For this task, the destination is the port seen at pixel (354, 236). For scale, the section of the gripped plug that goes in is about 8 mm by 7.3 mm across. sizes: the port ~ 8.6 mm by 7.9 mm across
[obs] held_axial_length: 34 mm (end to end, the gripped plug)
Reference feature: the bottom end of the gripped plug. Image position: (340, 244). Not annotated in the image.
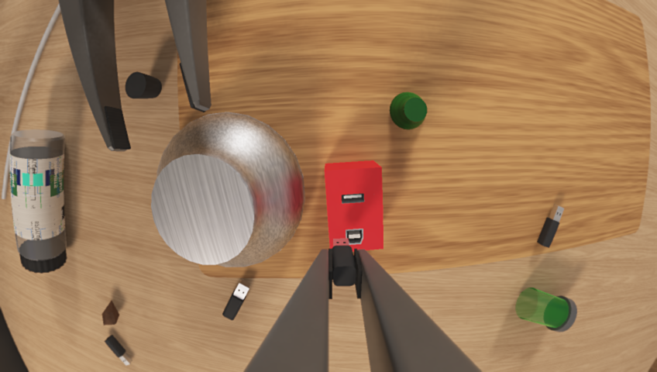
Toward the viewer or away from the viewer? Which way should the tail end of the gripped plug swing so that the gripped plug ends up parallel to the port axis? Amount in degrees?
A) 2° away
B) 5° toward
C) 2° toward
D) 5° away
C

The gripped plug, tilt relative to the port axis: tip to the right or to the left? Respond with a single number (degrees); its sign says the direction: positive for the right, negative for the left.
-1
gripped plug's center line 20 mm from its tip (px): (342, 261)
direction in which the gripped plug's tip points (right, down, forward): [-0.02, -0.23, 0.97]
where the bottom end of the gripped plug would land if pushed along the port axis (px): (339, 237)
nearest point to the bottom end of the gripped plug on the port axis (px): (356, 243)
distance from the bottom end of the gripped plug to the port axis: 8.4 mm
